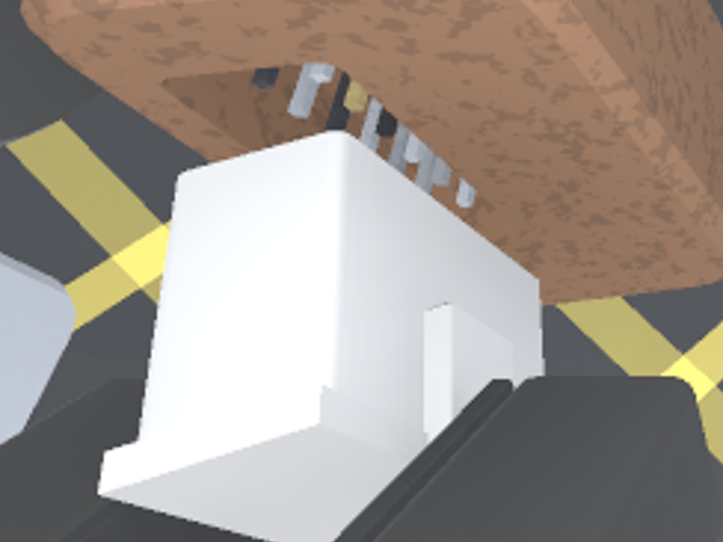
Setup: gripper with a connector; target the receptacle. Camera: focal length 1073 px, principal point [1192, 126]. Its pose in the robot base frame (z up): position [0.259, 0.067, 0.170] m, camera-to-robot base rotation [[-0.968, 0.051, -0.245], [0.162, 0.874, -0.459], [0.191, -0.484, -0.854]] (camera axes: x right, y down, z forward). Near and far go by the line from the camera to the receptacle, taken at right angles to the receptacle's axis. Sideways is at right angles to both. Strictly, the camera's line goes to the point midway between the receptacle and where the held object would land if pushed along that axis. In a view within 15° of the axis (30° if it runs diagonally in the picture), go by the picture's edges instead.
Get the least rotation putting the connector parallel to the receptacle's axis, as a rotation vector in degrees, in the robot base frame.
[-2, 1, -11]
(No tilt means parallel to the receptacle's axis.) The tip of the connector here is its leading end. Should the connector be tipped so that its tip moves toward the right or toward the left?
Its tip should move toward the right.
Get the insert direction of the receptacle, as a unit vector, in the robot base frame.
[-0.02, -1.00, -0.07]
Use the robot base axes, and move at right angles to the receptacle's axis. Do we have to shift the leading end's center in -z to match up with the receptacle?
No
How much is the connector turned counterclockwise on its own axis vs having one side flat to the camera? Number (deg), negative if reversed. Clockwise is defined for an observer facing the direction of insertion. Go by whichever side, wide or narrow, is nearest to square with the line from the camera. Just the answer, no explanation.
+32
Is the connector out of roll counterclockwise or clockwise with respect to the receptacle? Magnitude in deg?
2° counterclockwise
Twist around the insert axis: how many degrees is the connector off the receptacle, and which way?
2°, counterclockwise
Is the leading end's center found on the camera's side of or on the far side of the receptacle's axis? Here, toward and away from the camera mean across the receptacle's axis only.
Far side
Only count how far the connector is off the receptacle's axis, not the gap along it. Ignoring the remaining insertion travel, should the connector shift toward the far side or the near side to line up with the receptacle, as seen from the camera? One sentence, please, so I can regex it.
It should shift toward the near side.
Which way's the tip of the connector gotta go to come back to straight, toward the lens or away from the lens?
Toward
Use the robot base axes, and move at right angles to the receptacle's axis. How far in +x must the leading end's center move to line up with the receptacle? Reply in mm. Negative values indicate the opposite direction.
+0.5
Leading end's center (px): [383, 233]
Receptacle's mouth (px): [367, 170]
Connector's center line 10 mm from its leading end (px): [379, 381]
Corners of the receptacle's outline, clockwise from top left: [151, 79], [332, 60], [528, 239], [393, 255]
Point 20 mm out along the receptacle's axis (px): [273, 503]
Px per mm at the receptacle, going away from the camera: 8.0
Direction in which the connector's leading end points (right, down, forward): [-0.35, -0.79, 0.50]
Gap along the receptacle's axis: 3.0 mm
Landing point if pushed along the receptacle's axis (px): [395, 191]
